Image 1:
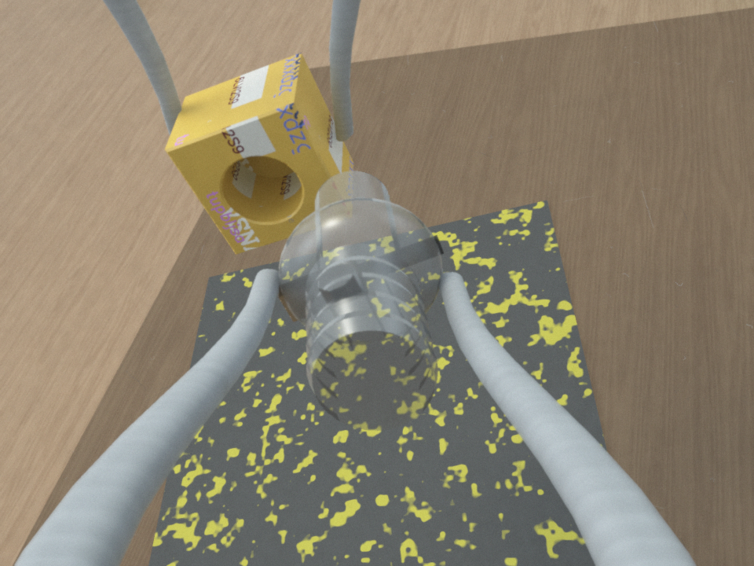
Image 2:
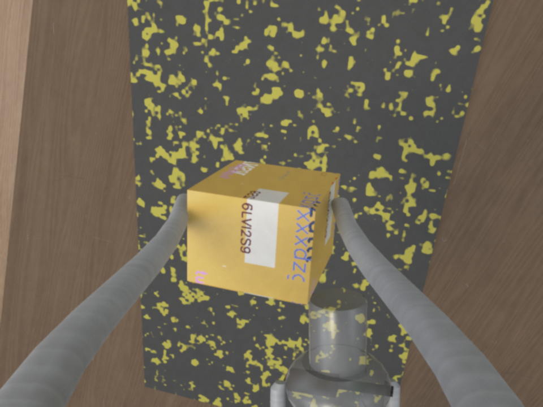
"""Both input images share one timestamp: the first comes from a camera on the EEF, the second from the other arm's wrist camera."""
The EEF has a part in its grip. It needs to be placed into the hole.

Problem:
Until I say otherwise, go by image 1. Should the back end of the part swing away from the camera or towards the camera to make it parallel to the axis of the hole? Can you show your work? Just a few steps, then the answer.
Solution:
If it were straight, the part would be seen about 36° from end-on
It's seen about 30° from end-on
Its back end leans 36 - 30 = 6° towards the camera, so its tip points away from the camera
Final answer: Away

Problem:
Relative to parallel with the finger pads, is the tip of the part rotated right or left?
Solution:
Left

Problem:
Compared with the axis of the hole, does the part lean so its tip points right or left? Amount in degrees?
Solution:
Left, 3°

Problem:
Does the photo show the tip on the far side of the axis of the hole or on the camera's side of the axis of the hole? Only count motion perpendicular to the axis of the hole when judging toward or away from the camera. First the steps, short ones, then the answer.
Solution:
Image 1: tip at (352, 203), hole at (262, 191)
Image 2: tip at (337, 298), hole at (264, 264)
Let g be the gap along the axis, d the offset away from image 1's camera, and s the offset to the right in image 1
s ≈ 24.8 mm
In image 1 it looks -1.8 mm out along the axis: 0.59 g + 0.81 d - 0.08 s = -1.8
In image 2 it looks 10.2 mm out along the axis: 0.9 g - 0.43 d - 0.1 s = 10.2
Solving: g = 10.5 mm, d = -7.4 mm
Final answer: Camera's side

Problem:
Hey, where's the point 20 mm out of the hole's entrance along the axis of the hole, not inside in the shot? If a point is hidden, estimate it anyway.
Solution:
(253, 236)

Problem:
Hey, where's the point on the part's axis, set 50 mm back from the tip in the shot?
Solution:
(366, 321)

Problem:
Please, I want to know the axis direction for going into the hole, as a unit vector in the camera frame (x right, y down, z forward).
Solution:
[-0.01, -0.68, 0.74]

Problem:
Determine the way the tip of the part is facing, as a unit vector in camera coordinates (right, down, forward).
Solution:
[-0.09, -0.59, 0.80]

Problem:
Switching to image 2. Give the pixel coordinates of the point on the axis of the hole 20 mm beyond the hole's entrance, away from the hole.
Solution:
(261, 316)

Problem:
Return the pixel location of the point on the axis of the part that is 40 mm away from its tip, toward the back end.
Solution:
(337, 401)

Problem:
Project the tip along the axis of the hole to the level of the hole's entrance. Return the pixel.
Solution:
(340, 270)

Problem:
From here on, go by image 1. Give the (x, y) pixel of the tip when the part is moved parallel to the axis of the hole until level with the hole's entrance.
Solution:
(352, 180)
